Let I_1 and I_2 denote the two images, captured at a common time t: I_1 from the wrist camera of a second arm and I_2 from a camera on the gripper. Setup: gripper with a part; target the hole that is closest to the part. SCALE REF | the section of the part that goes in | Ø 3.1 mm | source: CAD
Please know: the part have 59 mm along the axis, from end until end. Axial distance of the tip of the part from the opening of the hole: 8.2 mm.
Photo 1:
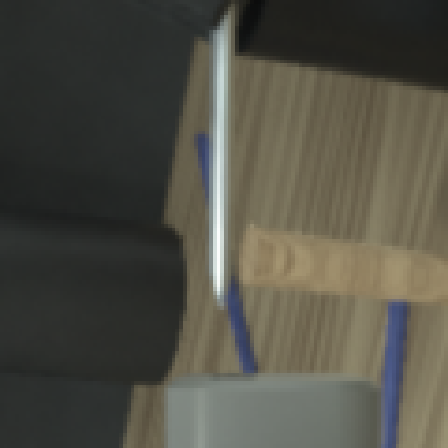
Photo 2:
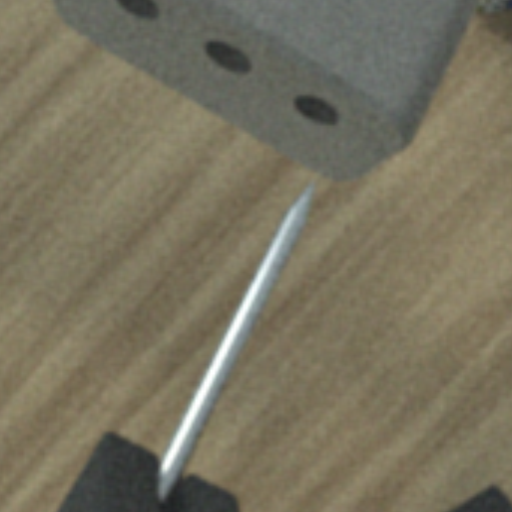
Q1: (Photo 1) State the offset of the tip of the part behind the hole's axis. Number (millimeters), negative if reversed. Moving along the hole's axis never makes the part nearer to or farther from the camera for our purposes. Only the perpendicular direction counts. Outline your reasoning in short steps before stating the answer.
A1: Photo 1: tip at (221, 307), hole at (238, 374)
Photo 2: tip at (313, 183), hole at (316, 110)
Let g be the gap along the axis, d the offset away from photo 1's camera, and s the offset to the right in photo 1
s ≈ -2.1 mm
In photo 1 it looks 8.3 mm out along the axis: 1.0 g + 0.02 d = 8.3
In photo 2 it looks 3.2 mm across the axis (right is positive): 0.99 d - 0.15 s = 3.2
Solving: g = 8.2 mm, d = 2.9 mm
Final answer: 2.9
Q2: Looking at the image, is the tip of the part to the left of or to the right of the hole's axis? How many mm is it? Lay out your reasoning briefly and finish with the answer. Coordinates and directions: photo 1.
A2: Tip at (221, 307), hole at (238, 374)
Gap along the axis ≈ 8.2 mm
Pushed straight in, it lands at (221, 374)
Its miss has a component of 17.4 px to the left
Scale that way ≈ 8.19 px/mm
Offset = 17.4 / 8.19 = 2.1 mm
Final answer: left, 2.1 mm
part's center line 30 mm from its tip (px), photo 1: (223, 67)
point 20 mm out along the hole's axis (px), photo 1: (239, 209)
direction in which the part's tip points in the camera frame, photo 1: [-0.01, 1.00, 0.03]
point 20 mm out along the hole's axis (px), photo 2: (237, 270)
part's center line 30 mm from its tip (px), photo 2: (190, 430)
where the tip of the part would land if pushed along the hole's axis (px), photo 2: (346, 116)
